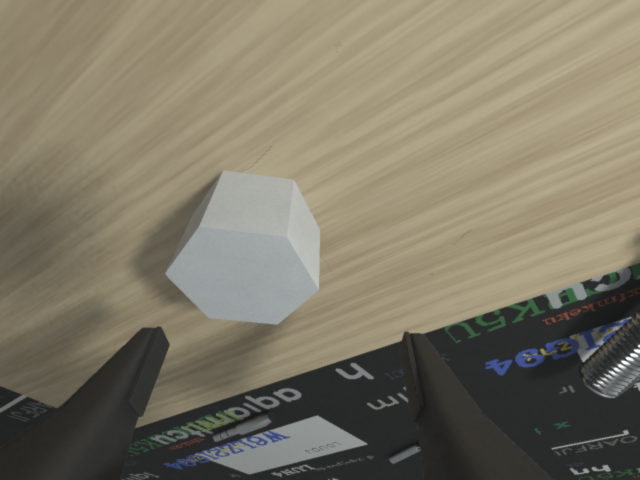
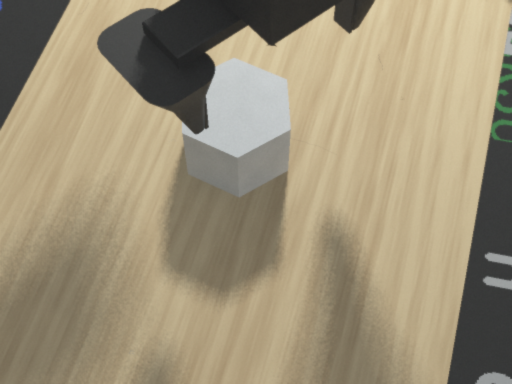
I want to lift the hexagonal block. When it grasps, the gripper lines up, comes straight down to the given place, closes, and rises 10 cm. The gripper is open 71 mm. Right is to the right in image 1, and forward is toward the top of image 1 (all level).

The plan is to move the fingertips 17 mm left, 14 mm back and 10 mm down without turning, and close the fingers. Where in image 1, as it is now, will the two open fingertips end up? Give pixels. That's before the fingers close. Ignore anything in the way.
[140, 331] and [343, 335]

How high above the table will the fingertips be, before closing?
37 mm

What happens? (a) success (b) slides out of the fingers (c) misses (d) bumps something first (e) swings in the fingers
c

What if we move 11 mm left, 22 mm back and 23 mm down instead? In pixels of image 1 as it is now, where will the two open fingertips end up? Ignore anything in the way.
[175, 316] and [356, 320]

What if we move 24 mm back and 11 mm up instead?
[175, 407] and [395, 412]

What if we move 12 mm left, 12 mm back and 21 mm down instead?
[161, 305] and [354, 309]
